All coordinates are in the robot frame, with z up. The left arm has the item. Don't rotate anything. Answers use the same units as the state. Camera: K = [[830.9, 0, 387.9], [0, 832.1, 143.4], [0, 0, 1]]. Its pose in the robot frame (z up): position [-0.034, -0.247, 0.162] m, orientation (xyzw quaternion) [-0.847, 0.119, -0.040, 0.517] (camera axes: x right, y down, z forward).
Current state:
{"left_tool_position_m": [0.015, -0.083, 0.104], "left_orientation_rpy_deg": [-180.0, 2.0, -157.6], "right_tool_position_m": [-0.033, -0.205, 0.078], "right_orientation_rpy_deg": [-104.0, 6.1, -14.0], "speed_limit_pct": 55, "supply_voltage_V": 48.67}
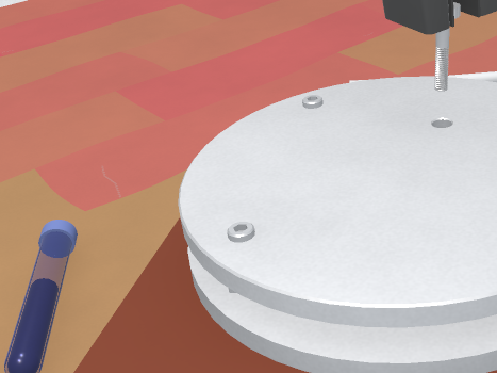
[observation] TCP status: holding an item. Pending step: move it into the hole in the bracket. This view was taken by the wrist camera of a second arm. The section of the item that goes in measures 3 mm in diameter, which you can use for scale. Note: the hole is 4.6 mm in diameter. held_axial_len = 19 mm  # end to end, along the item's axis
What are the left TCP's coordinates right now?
[0.015, -0.083, 0.104]
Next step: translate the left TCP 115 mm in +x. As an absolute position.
[0.130, -0.083, 0.104]
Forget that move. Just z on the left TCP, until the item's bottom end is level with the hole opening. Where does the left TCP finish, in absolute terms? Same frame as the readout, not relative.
[0.015, -0.083, 0.096]
